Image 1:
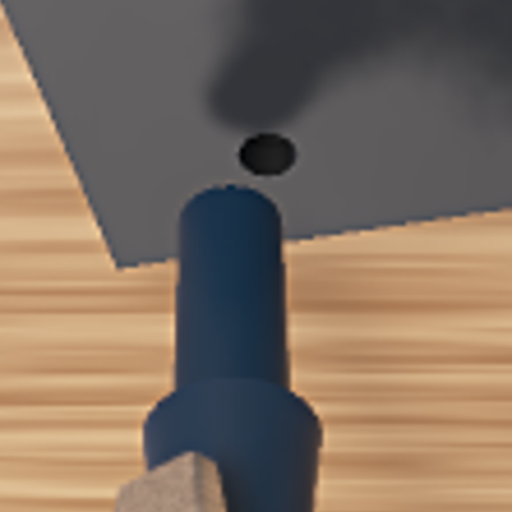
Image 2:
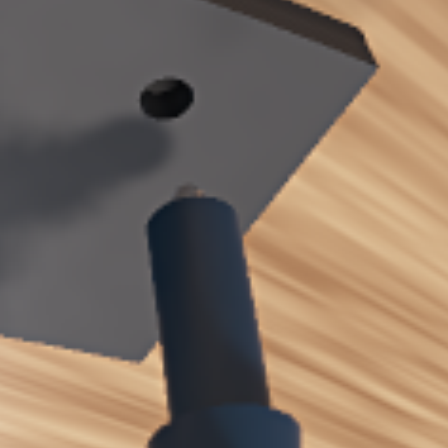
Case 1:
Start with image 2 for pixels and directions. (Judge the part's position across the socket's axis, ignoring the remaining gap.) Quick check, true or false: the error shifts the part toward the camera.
False
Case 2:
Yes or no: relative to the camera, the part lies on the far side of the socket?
Yes
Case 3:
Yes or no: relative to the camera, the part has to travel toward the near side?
Yes
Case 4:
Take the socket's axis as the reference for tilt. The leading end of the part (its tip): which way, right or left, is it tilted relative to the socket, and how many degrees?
Right, 4°
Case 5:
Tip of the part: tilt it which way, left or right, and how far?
4° to the left
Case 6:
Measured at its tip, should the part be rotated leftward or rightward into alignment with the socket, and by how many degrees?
Leftward, 4°
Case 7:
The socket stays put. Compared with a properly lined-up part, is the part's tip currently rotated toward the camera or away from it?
The tip is rotated 3° toward the camera.
